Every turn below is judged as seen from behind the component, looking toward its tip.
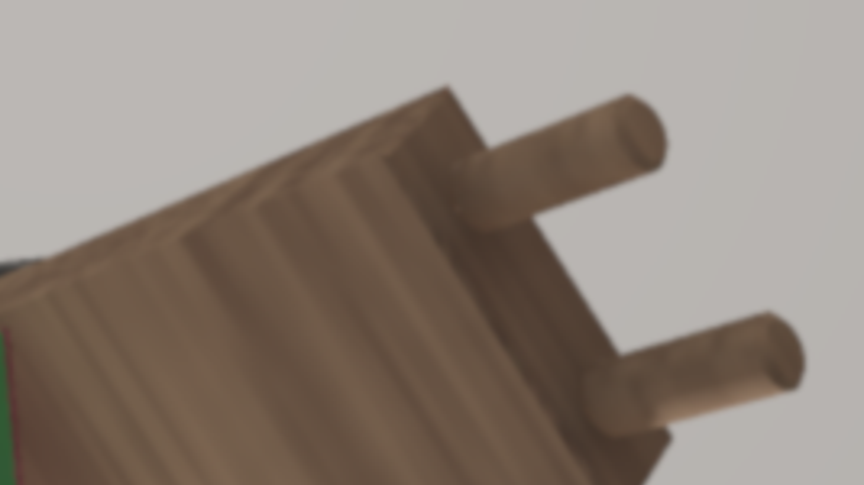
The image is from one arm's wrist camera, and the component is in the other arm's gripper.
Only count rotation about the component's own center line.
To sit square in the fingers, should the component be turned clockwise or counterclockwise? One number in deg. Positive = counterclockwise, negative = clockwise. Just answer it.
26
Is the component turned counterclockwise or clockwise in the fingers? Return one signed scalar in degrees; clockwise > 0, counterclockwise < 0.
26
